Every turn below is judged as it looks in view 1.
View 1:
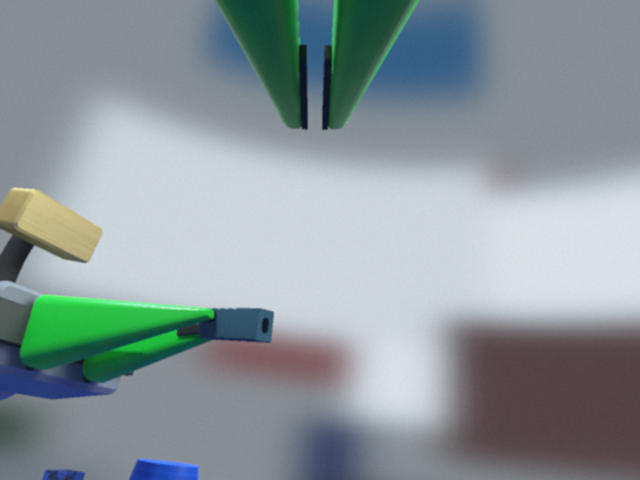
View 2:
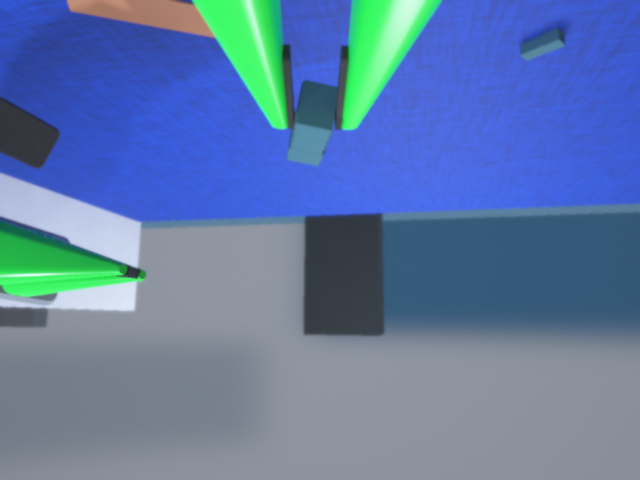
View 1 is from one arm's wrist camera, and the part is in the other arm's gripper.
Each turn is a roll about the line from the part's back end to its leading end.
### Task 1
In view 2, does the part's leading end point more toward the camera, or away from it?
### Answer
away

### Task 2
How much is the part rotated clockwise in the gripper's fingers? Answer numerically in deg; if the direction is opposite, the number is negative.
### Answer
-9

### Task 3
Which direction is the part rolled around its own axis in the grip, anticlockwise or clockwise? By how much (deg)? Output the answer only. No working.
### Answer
9 degrees anticlockwise
